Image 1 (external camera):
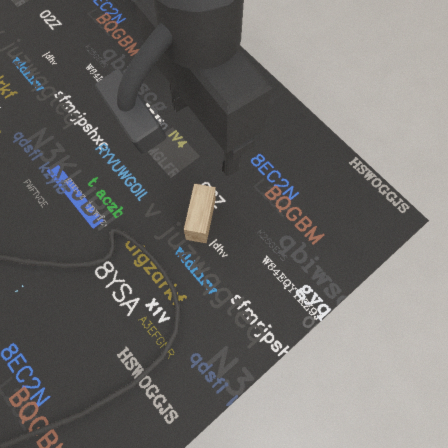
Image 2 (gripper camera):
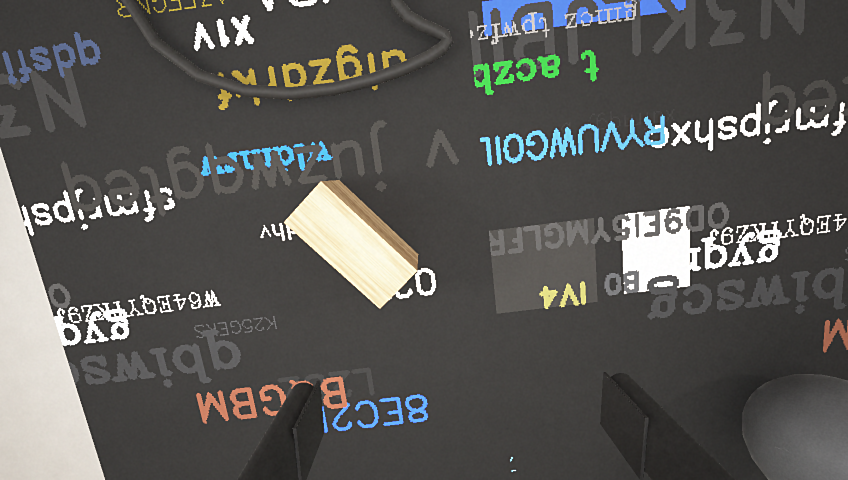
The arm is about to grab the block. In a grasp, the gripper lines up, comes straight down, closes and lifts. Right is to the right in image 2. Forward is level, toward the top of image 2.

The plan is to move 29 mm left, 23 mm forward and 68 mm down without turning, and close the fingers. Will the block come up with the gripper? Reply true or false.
true

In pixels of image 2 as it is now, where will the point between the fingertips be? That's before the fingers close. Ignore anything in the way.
[387, 272]

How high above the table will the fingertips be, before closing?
26 mm

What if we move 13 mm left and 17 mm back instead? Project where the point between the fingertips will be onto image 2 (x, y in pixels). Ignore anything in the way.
[419, 450]

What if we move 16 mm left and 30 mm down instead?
[413, 355]

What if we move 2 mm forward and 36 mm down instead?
[452, 344]

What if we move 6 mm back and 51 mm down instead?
[449, 345]

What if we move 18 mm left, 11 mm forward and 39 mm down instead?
[406, 319]
